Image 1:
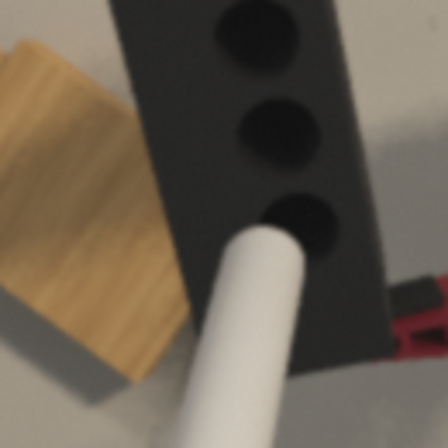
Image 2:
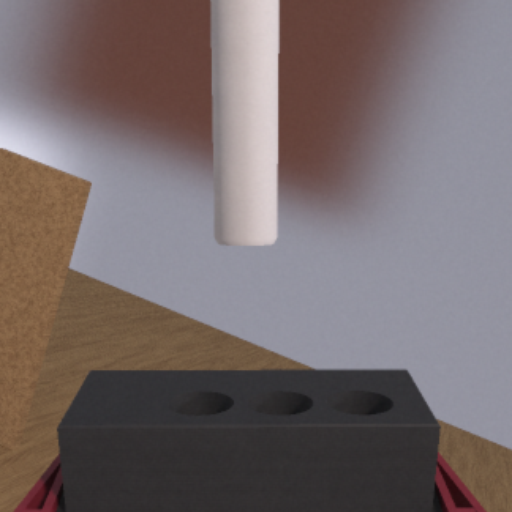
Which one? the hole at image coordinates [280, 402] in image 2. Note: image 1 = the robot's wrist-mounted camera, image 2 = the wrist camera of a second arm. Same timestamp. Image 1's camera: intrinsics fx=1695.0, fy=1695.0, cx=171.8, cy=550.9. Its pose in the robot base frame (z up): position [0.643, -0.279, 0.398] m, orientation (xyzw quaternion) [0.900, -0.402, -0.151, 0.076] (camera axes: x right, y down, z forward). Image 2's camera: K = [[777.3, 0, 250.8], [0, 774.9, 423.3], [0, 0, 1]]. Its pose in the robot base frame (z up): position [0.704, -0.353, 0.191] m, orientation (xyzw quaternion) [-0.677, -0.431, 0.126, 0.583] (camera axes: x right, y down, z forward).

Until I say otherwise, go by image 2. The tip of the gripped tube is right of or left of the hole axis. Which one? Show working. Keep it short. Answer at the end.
Leading end at (245, 243), hole at (280, 402)
Gap along the axis ≈ 27.4 mm
Pushed straight in, it lands at (246, 396)
Its miss has a component of 33.6 px left
Scale that way ≈ 5.6 px/mm
Offset = 33.6 / 5.6 = 6.0 mm
Final answer: Left
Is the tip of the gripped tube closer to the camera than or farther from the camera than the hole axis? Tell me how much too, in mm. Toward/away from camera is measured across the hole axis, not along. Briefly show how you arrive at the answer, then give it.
Image 2: leading end at (245, 243), hole at (280, 402)
Image 1: leading end at (264, 262), hole at (278, 139)
Let g be the gap along the axis, d the offset away from image 2's camera, and s the offset to the right in image 2
s ≈ -6.0 mm
In image 2 it looks 26.5 mm out along the axis: 0.93 g + 0.36 d + 0.01 s = 26.5
In image 1 it looks -1.7 mm across the axis (right is positive): -0.98 d - 0.19 s = -1.7
Solving: g = 27.4 mm, d = 2.9 mm
Final answer: Farther, 2.9 mm
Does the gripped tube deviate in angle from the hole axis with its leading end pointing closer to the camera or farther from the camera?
Closer
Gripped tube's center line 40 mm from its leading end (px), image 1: (228, 418)
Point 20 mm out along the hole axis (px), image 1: (277, 192)
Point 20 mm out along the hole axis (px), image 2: (281, 291)
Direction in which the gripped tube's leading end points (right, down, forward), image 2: [0.00, 0.95, 0.30]
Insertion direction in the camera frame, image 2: [0.00, 0.92, 0.39]
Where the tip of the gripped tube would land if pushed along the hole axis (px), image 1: (265, 183)
